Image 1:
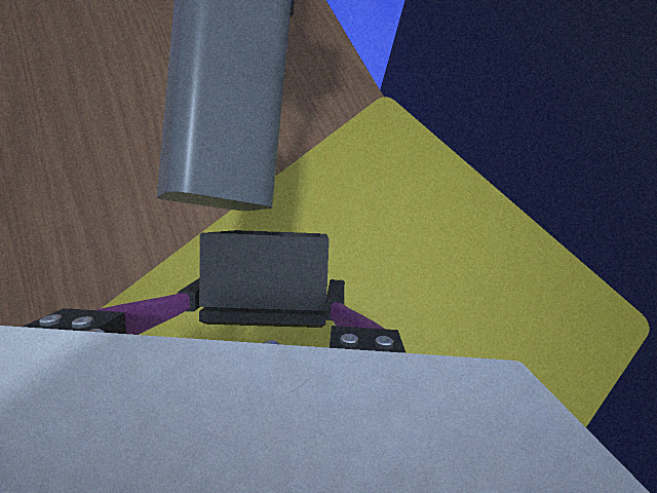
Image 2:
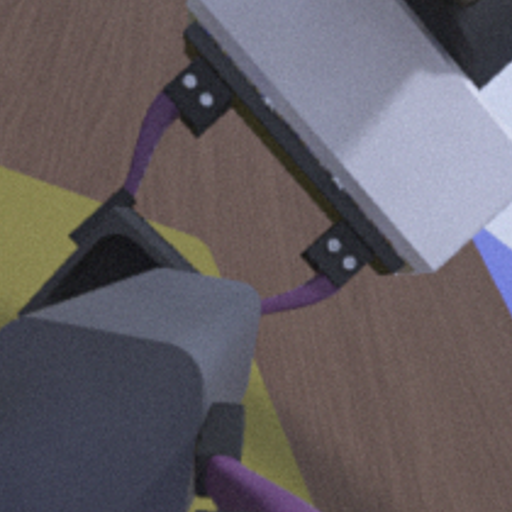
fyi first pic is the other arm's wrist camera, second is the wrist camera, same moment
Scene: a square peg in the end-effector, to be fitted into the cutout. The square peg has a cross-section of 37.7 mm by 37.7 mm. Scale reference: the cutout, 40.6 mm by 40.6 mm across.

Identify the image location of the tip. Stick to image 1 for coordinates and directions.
(214, 202)
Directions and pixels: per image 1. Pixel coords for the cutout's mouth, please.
(274, 233)
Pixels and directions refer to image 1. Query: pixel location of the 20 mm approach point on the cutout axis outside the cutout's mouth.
(275, 187)
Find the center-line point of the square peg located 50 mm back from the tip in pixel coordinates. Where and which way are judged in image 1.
(225, 76)
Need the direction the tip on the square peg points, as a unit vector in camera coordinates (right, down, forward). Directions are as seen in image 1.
[-0.09, 1.00, 0.00]
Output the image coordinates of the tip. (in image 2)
(194, 336)
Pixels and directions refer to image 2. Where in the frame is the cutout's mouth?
(119, 312)
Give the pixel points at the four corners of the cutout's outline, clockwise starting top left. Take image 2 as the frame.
(114, 221), (208, 311), (123, 400), (29, 314)
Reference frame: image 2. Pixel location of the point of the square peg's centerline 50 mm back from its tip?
(154, 373)
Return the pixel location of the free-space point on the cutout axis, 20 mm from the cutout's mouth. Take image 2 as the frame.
(105, 321)
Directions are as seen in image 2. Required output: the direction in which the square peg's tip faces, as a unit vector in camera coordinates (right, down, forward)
[0.12, -0.18, 0.98]
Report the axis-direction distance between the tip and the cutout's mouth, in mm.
11.6 mm
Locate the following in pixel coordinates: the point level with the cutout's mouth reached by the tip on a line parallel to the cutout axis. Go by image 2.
(197, 330)
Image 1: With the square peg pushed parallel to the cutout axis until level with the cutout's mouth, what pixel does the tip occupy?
(214, 232)
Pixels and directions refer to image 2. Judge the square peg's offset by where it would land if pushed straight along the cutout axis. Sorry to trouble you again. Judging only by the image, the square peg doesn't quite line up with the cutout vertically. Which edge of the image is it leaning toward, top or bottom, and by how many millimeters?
Bottom, 5.5 mm
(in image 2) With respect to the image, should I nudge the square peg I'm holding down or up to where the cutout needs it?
up
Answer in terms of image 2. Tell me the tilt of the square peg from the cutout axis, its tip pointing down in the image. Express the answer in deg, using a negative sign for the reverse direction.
-1
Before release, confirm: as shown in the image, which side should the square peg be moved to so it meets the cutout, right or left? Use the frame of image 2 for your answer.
Left
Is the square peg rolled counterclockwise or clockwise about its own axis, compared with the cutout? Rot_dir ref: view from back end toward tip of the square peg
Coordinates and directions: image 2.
counterclockwise
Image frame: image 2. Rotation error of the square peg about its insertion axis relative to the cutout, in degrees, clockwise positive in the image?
-34
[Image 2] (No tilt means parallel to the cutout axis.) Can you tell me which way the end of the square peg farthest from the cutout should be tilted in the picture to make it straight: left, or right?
Right
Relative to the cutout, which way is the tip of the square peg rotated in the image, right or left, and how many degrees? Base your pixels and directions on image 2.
Right, 5 degrees
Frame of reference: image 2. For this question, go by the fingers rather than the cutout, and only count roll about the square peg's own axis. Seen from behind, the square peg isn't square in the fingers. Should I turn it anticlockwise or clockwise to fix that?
anticlockwise
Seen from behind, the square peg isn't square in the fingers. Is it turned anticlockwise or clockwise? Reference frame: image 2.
clockwise
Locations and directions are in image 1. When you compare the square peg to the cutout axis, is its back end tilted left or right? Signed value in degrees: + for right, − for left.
+4
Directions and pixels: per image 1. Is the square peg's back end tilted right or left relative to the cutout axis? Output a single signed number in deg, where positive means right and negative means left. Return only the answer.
+4
